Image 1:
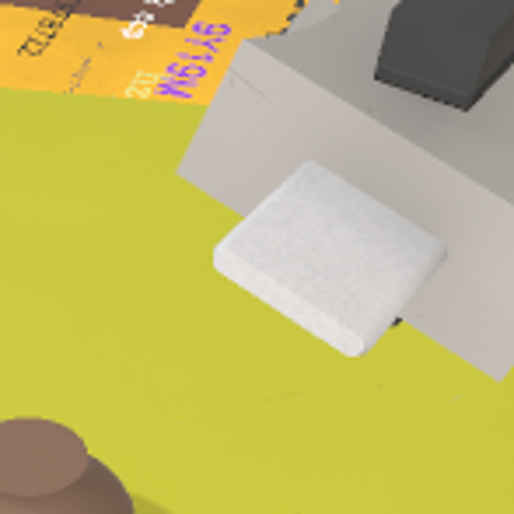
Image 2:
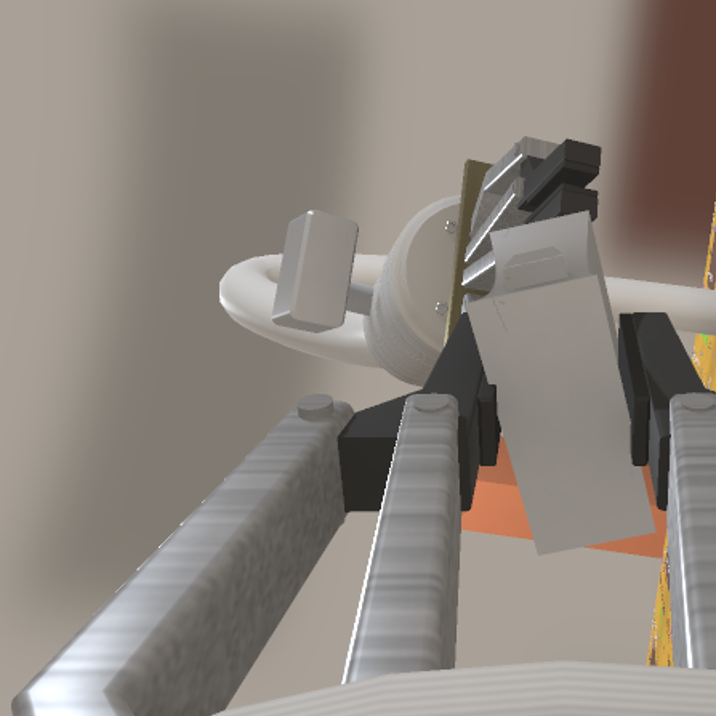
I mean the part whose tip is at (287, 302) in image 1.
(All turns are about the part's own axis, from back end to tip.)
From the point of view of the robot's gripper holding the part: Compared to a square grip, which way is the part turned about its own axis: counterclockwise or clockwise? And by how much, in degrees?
Counterclockwise, 13.0 degrees
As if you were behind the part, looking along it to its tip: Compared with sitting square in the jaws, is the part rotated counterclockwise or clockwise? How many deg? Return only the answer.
Counterclockwise, 13.0 degrees
